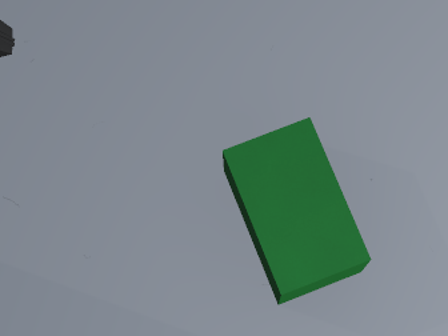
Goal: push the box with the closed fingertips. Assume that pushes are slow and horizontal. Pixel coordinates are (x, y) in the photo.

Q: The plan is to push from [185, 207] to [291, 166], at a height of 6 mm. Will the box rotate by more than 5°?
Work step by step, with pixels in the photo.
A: In the photo, it goes mostly right.
The center of mass is at [293, 213]. Projected to the push's height, it's at [292, 218].
The push's line passes above the center of mass.
Pushing right, above the center of mass, turns it clockwise.
Answer: Yes
